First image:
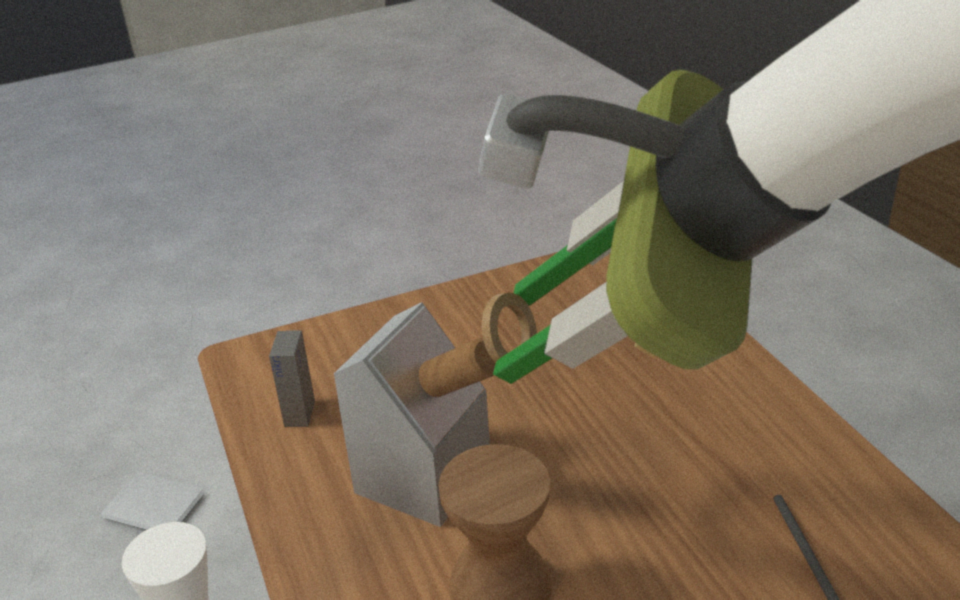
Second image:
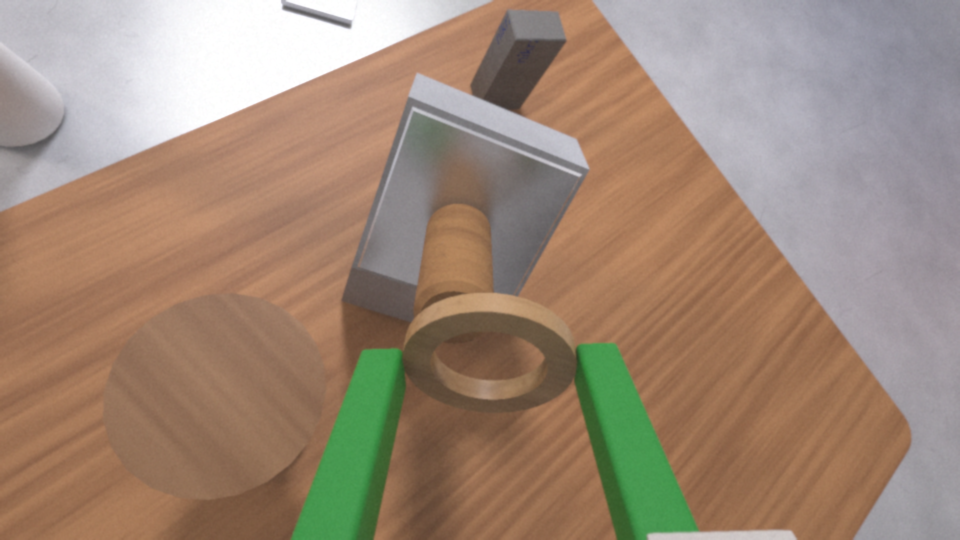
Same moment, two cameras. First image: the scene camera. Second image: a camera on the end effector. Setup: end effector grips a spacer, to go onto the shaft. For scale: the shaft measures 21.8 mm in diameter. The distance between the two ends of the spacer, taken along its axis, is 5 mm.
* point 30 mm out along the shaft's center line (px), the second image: [448, 406]
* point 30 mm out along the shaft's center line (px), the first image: [525, 340]
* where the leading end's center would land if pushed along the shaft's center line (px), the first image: [486, 339]
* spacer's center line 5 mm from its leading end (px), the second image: [488, 366]
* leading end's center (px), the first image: [505, 331]
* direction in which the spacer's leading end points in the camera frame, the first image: [-0.77, 0.15, 0.62]
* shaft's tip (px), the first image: [486, 356]
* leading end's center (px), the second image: [489, 348]
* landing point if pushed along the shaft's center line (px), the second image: [488, 309]
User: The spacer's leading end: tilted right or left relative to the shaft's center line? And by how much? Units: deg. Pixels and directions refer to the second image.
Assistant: right, 4°
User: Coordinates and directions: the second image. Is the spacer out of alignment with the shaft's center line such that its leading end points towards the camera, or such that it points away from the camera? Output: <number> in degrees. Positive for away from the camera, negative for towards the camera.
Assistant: -11
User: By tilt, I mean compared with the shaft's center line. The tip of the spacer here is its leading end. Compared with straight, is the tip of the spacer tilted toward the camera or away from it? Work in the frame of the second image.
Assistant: The tip is tilted 11° toward the camera.
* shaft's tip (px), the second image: [453, 318]
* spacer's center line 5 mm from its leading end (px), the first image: [513, 330]
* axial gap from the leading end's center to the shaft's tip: 15 mm
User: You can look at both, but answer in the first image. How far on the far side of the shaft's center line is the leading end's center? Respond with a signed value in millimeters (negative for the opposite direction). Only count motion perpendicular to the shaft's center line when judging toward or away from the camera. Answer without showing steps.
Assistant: 5
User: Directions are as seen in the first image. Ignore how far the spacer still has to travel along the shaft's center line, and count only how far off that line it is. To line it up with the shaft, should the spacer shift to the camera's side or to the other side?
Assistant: the camera's side
